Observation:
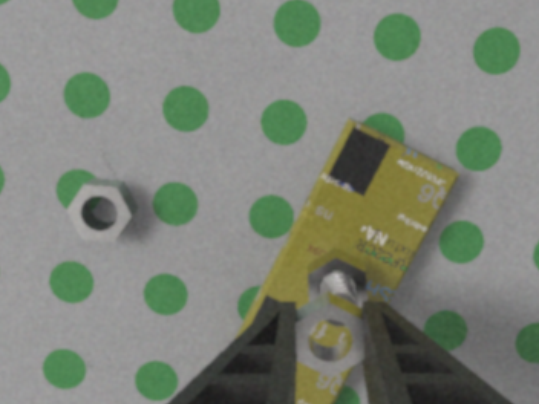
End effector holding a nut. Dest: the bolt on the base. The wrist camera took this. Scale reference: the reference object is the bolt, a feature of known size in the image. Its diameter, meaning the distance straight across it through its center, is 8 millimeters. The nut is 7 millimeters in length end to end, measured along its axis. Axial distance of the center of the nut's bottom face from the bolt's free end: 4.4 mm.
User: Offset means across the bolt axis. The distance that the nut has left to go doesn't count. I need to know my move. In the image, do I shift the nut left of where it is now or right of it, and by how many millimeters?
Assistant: Right of it, 2.4 mm

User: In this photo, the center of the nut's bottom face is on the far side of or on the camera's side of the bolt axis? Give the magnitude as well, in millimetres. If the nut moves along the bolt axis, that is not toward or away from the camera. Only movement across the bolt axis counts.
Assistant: 1.3 mm to the far side

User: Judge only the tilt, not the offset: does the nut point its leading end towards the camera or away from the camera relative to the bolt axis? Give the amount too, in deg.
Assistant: 3° away

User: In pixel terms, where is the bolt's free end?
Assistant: (339, 309)

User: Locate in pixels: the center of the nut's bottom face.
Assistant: (329, 326)

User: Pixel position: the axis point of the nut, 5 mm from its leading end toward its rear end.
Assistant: (330, 336)

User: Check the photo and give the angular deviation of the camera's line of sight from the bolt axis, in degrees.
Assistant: 25

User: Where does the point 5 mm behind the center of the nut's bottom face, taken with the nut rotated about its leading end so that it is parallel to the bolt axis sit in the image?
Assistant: (330, 338)

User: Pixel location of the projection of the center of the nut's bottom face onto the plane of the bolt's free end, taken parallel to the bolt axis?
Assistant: (328, 316)

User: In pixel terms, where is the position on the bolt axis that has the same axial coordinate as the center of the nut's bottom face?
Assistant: (340, 319)
